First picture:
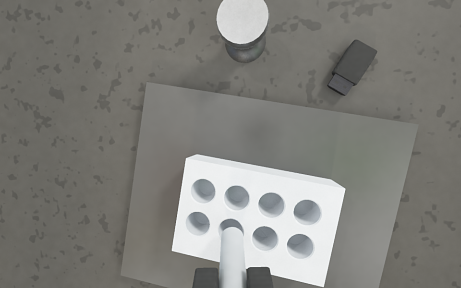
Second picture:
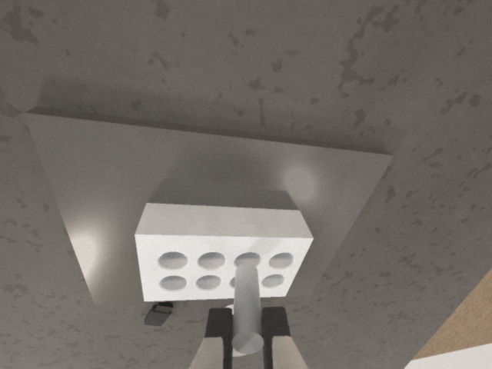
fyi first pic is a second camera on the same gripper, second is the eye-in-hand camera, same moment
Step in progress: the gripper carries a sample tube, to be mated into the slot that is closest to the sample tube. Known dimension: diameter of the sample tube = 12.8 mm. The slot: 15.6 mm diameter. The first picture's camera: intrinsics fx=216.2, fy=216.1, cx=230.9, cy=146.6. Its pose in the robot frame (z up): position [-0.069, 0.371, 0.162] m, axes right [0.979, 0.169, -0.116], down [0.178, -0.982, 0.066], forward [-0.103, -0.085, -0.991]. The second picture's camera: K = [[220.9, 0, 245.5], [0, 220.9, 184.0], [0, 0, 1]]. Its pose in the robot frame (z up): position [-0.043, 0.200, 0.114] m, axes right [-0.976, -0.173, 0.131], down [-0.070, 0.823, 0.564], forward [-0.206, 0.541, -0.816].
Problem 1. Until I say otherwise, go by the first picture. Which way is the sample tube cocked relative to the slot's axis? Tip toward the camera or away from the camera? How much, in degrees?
toward, 13.5°

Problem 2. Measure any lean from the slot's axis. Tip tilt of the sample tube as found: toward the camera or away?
As found, the tip is tilted 13.5° toward the camera.

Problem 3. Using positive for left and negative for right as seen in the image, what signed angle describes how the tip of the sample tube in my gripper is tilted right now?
10.4°

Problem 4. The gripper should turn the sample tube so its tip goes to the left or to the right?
So the tip goes to the right.

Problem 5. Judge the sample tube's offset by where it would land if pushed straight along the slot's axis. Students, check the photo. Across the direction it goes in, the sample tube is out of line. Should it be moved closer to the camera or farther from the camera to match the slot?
Farther

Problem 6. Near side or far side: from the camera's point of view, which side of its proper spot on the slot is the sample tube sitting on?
Near side
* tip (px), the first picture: [232, 235]
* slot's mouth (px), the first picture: [230, 231]
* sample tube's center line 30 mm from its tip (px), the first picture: [232, 281]
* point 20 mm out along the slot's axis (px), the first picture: [225, 248]
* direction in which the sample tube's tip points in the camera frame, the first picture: [-0.01, -0.33, 0.94]
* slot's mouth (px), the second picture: [248, 261]
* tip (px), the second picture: [246, 271]
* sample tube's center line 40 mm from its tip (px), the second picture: [247, 341]
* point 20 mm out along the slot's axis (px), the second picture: [253, 294]
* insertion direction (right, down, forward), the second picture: [-0.13, -0.56, 0.82]
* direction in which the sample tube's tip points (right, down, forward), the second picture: [-0.01, -0.33, 0.94]
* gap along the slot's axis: 6 mm
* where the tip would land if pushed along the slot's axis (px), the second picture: [245, 262]
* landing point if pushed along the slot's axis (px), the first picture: [233, 230]
